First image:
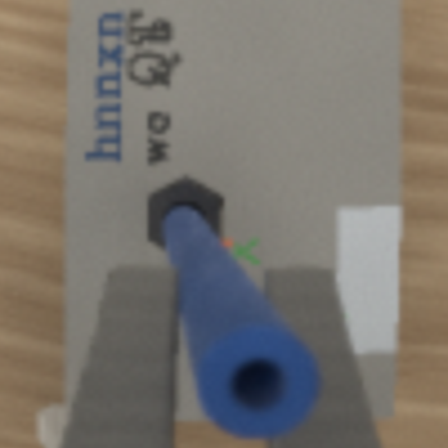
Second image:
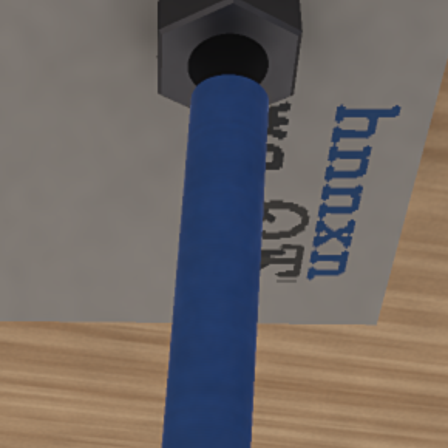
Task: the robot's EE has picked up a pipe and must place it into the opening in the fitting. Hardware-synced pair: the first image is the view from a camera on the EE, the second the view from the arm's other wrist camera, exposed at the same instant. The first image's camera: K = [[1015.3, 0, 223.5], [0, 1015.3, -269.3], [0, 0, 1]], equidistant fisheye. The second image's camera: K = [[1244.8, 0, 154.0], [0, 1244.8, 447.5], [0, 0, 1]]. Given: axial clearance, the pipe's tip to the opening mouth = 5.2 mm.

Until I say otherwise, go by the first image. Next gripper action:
Swing the pipe's rear end 4° left and 7° down in the image, pivoting on its tip. Then push it straight in.
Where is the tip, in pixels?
[183, 227]
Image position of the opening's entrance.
[184, 221]
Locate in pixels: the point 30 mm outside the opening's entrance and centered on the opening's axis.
[177, 256]
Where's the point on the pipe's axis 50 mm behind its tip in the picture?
[197, 256]
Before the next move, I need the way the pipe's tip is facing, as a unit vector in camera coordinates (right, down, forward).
[-0.07, 0.40, 0.92]
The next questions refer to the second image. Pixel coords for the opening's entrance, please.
[228, 66]
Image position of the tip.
[229, 101]
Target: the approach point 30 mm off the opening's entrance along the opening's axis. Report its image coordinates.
[236, 303]
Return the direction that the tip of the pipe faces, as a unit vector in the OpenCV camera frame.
[0.08, -0.91, 0.42]
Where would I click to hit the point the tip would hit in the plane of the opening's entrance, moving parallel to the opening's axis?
[228, 65]
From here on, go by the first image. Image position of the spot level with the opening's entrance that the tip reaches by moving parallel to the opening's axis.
[184, 221]
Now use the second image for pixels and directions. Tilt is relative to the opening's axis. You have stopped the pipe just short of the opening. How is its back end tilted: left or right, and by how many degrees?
Left, 5°
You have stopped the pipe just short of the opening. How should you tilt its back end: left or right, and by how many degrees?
Right, 5°
